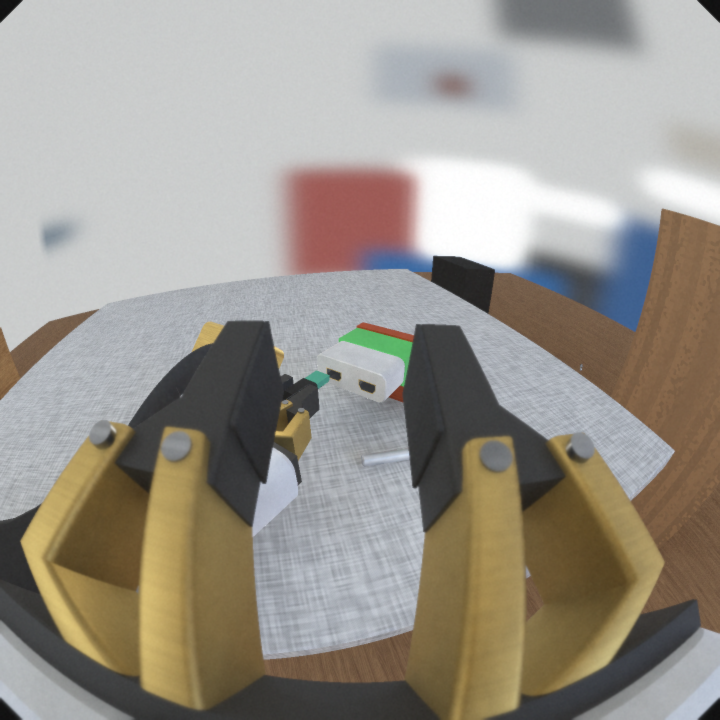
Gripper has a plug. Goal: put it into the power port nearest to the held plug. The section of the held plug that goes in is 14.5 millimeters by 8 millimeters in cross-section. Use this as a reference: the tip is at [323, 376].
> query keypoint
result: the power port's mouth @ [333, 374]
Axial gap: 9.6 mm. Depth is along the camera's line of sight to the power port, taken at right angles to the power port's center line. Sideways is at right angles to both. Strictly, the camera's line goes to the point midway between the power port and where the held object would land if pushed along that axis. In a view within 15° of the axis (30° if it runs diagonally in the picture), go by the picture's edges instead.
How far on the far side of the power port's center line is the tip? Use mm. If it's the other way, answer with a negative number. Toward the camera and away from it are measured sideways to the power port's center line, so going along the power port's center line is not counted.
1.8
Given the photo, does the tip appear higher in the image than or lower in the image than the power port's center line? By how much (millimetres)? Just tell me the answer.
Higher, 4.1 mm
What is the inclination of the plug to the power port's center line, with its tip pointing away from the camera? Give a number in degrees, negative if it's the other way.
0
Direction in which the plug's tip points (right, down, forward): [0.55, -0.40, 0.74]
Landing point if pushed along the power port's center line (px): [330, 371]
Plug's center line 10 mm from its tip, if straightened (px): [315, 381]
